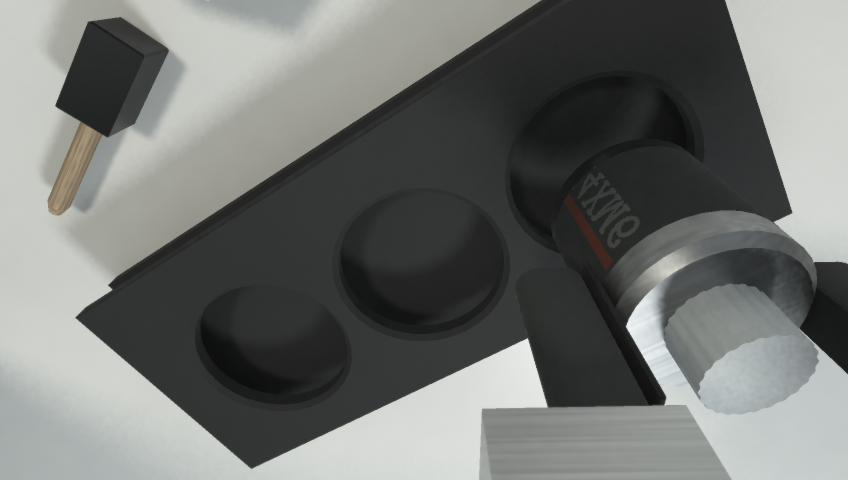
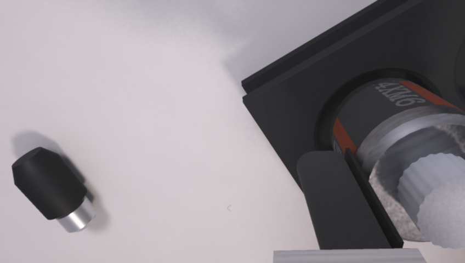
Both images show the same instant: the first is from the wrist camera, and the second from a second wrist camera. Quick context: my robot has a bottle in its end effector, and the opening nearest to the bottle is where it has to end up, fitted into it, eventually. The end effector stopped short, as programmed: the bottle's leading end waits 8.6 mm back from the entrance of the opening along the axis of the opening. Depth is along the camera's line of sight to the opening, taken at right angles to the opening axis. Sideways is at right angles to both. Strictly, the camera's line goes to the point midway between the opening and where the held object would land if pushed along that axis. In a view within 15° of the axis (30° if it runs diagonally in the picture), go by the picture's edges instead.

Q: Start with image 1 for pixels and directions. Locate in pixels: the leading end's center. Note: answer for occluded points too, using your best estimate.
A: [623, 206]

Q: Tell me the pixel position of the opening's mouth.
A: [603, 172]

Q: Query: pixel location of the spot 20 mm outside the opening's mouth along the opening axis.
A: [632, 204]

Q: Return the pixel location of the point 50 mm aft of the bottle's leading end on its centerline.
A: [744, 361]

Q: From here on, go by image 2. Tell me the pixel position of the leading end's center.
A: [381, 127]

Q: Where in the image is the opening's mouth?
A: [378, 130]

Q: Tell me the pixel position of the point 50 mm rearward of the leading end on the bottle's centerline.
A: [453, 205]

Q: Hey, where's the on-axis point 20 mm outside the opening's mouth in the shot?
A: [400, 158]

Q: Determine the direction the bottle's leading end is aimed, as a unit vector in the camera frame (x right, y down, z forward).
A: [0.06, -0.36, 0.93]

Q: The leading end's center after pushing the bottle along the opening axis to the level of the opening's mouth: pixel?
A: [373, 117]

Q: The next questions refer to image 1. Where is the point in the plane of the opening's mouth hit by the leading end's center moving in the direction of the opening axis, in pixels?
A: [611, 193]

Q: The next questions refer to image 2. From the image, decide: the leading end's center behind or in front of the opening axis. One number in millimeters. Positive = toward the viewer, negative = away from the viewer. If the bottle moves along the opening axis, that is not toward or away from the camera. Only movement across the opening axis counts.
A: 6.3

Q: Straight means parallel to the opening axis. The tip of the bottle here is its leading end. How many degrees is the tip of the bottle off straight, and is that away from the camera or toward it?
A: 7°, away from the camera

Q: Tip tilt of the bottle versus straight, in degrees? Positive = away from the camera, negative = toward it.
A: +7°
